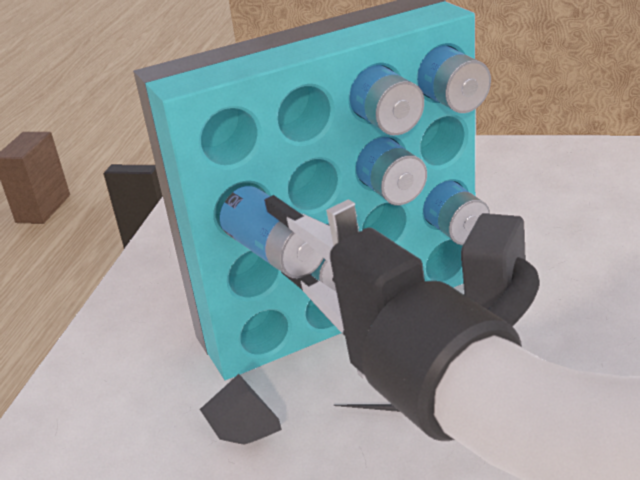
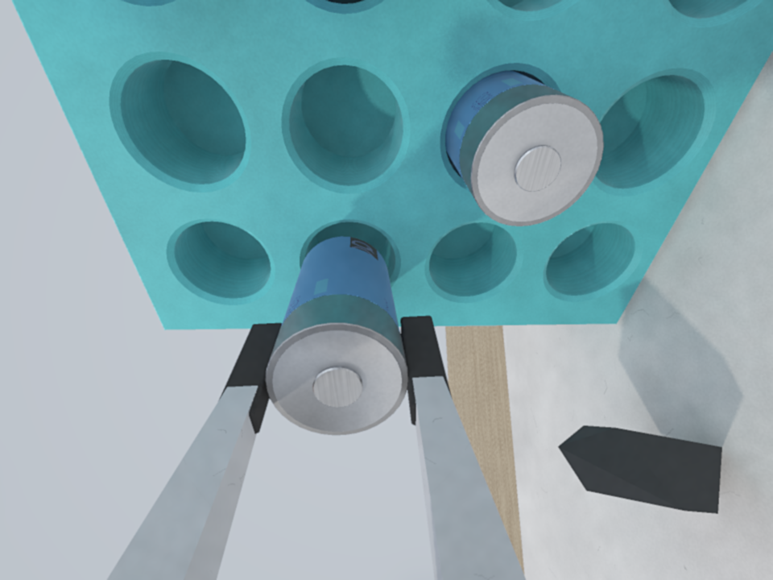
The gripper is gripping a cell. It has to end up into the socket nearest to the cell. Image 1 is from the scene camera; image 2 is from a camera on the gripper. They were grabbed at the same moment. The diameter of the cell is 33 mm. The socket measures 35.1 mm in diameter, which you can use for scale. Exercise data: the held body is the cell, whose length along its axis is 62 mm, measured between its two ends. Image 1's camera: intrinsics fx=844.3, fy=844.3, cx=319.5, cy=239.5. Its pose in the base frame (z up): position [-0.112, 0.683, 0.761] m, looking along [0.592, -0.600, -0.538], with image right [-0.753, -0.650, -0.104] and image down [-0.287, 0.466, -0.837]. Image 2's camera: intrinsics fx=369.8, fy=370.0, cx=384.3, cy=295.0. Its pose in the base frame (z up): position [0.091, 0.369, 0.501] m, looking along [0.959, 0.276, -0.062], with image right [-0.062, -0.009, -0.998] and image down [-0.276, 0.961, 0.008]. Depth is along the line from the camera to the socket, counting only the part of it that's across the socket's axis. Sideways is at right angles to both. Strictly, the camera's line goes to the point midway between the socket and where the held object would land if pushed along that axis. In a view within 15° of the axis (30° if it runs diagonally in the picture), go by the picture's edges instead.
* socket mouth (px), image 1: [243, 210]
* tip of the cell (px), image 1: [243, 211]
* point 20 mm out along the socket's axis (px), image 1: [256, 224]
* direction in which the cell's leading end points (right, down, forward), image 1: [-0.62, -0.38, 0.69]
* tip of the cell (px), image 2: [344, 278]
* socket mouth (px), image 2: [350, 265]
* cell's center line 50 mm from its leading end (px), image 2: [339, 356]
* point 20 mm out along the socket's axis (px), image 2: [349, 297]
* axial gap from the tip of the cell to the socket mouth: 5.3 mm
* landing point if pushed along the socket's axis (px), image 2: [345, 270]
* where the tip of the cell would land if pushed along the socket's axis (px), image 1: [239, 208]
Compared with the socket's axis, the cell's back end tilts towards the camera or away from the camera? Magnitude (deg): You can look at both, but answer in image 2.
towards, 11.8°
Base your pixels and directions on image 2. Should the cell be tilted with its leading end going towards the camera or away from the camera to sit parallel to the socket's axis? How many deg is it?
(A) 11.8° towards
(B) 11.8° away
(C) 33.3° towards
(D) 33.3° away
A
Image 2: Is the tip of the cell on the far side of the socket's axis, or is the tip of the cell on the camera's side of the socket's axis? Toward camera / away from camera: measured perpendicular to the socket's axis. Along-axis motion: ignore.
far side
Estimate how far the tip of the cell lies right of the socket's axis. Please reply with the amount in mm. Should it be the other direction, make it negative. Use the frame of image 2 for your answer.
-2.0
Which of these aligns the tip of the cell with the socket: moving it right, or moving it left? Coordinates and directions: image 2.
right
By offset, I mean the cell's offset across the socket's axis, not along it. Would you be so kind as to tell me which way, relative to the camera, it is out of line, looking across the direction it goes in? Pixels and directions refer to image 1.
Toward the camera
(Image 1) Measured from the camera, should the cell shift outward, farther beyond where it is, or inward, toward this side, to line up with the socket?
Outward
